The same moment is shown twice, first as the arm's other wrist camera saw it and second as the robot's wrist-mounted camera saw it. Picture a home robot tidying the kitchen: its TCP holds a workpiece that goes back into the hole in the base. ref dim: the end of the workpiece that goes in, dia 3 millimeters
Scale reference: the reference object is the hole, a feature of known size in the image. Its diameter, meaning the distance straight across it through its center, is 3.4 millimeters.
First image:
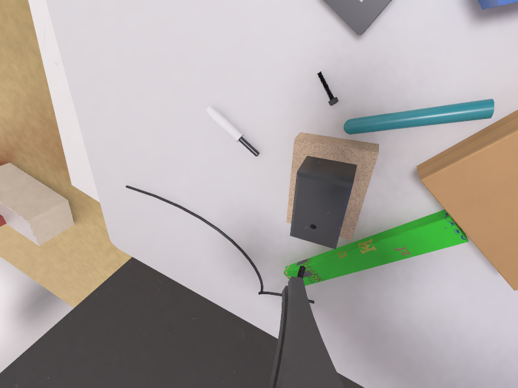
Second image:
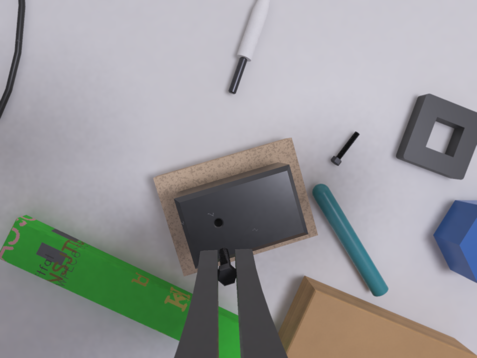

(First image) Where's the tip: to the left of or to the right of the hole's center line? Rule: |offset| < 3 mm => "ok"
ok

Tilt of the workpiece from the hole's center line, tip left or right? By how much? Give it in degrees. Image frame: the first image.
Left, 2 deg

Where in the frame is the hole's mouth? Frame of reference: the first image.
(313, 227)

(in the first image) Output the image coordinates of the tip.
(302, 267)

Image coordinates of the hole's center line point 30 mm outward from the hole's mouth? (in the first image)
(300, 262)

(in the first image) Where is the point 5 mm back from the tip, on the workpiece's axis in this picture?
(300, 275)

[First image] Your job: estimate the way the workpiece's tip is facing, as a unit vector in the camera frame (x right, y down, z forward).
[0.35, -0.53, 0.77]

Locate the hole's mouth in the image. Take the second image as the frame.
(218, 222)

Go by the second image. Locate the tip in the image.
(223, 251)

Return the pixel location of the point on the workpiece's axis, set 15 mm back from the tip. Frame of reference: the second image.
(226, 270)

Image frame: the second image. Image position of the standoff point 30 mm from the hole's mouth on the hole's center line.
(221, 242)

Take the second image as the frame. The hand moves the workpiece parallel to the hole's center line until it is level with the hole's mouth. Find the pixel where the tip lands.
(220, 227)

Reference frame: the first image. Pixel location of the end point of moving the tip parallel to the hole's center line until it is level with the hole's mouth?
(316, 228)

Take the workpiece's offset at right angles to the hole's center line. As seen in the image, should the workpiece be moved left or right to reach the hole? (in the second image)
Left

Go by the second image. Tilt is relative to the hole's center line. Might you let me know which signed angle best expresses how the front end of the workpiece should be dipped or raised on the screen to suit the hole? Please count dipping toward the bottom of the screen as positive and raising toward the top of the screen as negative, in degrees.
+2°

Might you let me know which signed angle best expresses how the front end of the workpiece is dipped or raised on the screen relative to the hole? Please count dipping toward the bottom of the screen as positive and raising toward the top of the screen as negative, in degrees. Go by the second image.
-2°
